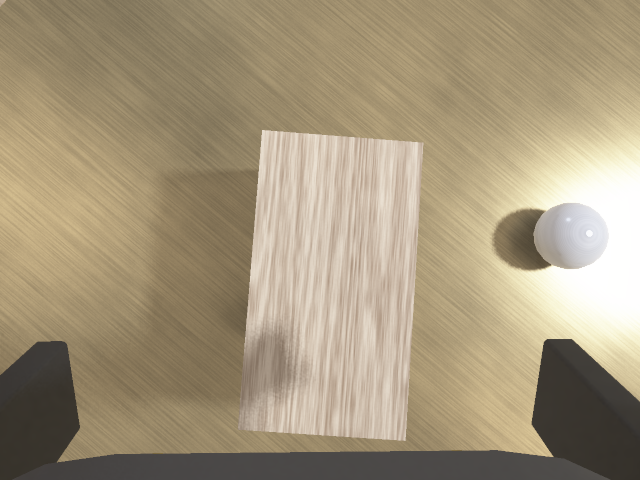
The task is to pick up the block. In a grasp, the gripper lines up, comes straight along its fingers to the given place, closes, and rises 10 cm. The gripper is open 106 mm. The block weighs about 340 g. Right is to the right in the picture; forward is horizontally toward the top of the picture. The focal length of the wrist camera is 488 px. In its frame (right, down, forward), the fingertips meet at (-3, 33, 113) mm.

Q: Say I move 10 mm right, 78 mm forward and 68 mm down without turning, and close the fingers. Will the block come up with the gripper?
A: No.

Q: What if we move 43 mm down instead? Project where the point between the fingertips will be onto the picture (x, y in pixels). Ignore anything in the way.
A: (308, 351)

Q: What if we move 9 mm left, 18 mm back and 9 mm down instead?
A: (270, 448)
